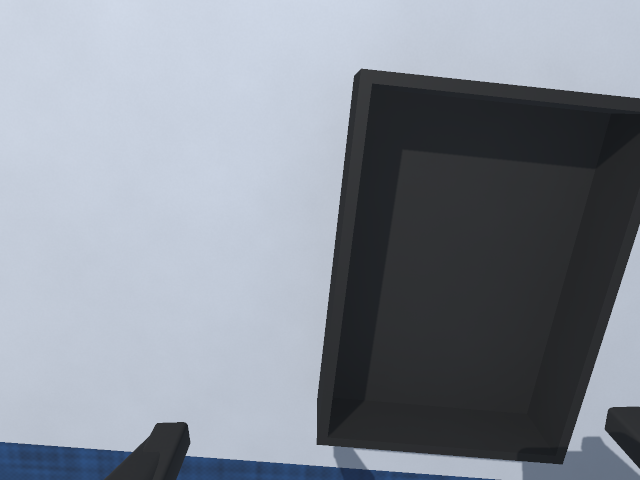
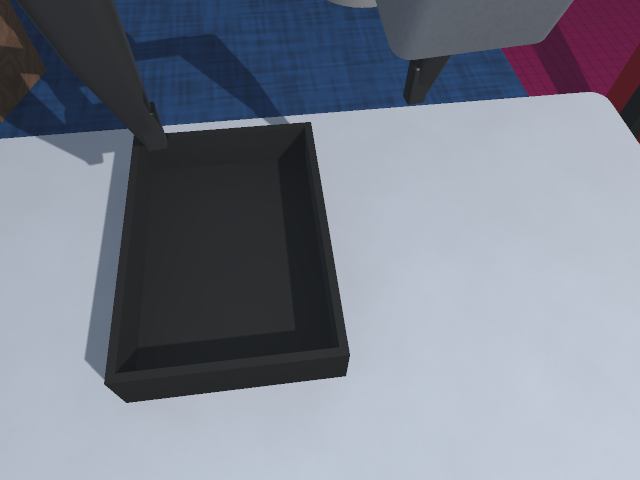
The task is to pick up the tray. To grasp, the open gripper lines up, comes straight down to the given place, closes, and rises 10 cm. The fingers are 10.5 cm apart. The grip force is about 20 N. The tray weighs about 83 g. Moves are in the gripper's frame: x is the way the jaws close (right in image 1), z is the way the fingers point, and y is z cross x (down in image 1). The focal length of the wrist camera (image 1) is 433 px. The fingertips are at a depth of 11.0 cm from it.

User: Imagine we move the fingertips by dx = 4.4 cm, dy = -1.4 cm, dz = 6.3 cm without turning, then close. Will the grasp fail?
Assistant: Yes.

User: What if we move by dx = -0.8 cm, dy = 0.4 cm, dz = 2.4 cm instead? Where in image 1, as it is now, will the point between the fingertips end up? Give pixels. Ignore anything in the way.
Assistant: (356, 382)

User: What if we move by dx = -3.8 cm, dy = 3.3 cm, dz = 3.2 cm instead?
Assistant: (268, 445)
